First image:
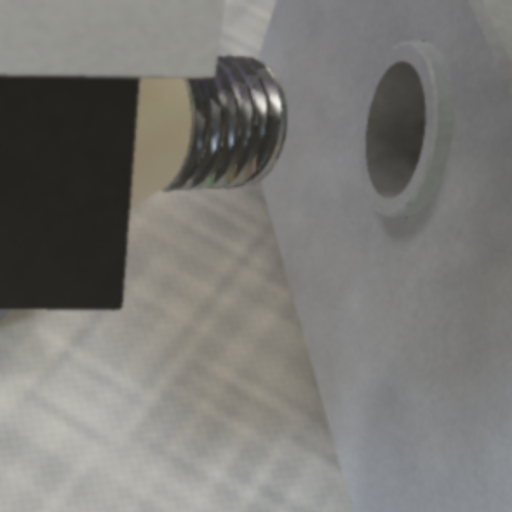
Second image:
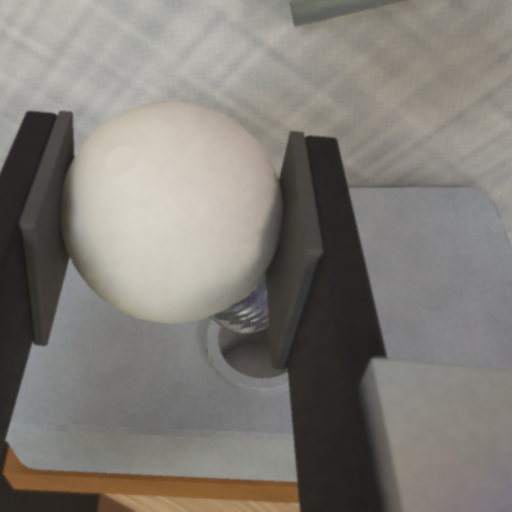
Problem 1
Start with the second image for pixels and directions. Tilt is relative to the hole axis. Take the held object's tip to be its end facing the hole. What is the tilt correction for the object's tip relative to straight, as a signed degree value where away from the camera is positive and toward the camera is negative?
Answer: -18°
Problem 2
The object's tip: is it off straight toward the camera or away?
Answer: Away, by 18°.
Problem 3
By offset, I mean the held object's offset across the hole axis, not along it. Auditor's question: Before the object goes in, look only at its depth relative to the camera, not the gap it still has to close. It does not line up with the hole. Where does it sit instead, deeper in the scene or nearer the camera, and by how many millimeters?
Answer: Nearer the camera, 4.2 mm
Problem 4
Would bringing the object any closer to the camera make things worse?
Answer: Yes
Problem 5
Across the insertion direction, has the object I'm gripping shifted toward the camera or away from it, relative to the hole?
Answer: It has shifted toward the camera.
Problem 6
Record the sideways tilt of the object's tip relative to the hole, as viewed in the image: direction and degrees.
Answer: Right, 17°
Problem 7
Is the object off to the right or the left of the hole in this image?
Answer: The left
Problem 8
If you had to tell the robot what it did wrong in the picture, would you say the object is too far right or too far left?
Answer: I'd say it's too far left.
